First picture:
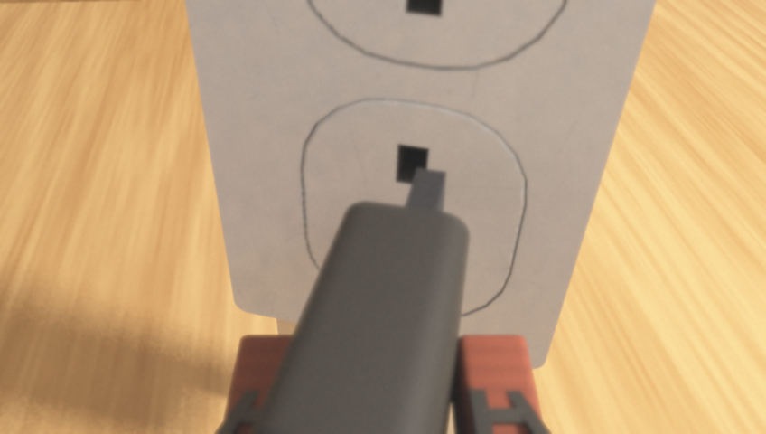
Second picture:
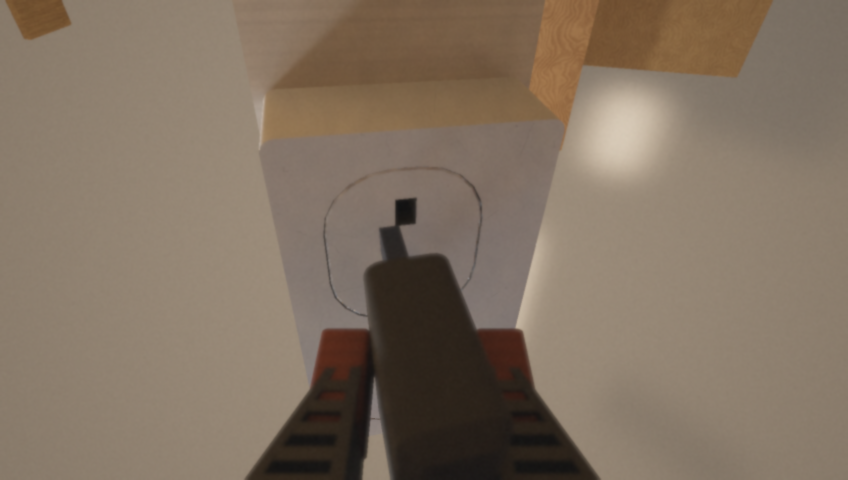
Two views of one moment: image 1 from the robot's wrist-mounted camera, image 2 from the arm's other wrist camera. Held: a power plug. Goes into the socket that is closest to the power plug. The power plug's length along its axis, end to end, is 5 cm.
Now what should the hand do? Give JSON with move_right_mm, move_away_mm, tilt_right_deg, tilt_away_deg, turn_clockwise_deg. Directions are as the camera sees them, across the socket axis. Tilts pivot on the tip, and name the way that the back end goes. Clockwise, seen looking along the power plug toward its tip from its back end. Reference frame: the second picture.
{"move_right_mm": 4.3, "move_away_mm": -0.5, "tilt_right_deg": 0, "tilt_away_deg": 0, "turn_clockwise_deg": 2}
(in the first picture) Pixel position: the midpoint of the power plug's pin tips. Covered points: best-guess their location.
(427, 245)
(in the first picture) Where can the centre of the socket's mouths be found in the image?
(407, 222)
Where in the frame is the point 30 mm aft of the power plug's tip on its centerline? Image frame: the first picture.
(383, 416)
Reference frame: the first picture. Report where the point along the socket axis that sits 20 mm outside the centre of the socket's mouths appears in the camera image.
(379, 315)
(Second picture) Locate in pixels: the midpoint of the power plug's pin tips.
(391, 276)
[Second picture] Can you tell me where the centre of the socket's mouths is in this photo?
(405, 251)
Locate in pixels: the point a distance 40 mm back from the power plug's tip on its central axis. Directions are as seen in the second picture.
(437, 456)
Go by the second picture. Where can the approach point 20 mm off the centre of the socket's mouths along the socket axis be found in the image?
(425, 318)
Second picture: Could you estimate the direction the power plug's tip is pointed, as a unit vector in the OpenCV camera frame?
[-0.22, -0.63, 0.74]
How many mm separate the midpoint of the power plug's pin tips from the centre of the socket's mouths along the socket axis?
6 mm
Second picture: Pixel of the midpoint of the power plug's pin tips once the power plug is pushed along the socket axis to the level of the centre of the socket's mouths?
(387, 258)
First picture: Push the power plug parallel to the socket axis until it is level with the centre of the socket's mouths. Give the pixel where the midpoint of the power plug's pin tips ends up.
(434, 220)
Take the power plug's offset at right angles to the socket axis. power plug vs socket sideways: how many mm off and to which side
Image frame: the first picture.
4 mm, right
